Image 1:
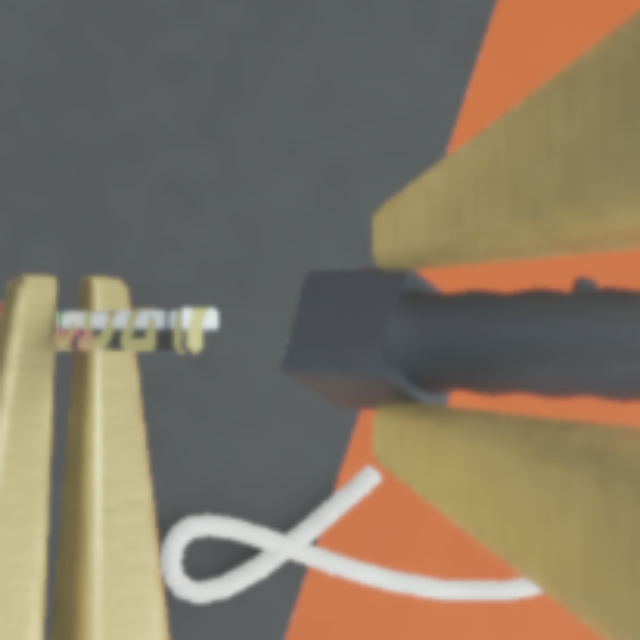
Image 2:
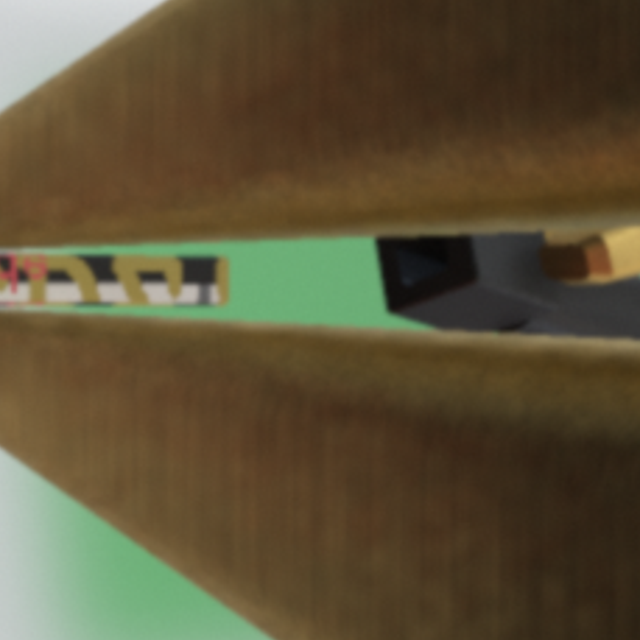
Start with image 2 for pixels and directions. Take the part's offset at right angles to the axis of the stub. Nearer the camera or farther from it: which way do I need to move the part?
Farther from it.
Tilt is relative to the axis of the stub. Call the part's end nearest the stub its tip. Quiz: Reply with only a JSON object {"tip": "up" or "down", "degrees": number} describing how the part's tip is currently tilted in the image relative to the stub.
{"tip": "up", "degrees": 14}
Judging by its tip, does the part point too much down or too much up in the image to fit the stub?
up
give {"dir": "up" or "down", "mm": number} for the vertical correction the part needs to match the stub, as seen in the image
{"dir": "down", "mm": 3}
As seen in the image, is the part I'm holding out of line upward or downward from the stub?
upward
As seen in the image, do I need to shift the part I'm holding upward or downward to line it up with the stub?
downward
